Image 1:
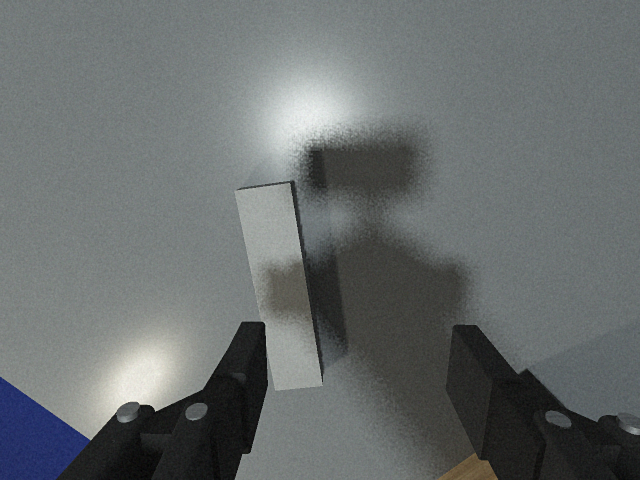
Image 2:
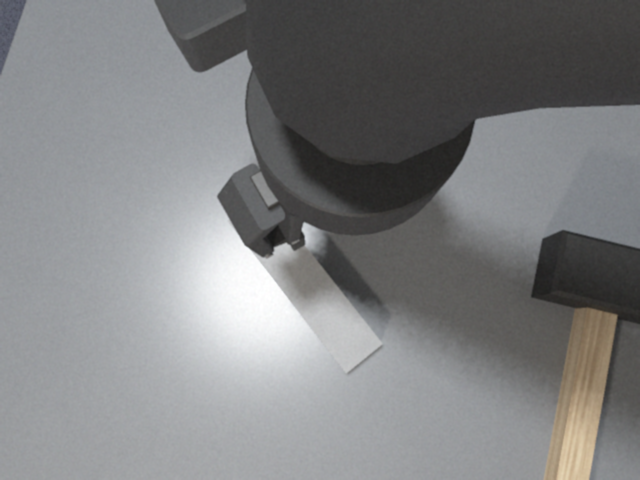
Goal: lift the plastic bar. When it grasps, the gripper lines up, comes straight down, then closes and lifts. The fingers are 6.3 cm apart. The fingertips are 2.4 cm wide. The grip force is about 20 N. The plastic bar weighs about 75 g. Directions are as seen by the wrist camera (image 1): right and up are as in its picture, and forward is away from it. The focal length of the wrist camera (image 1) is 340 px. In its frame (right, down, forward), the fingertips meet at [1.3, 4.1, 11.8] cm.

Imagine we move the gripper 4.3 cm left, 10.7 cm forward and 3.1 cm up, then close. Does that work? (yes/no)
yes
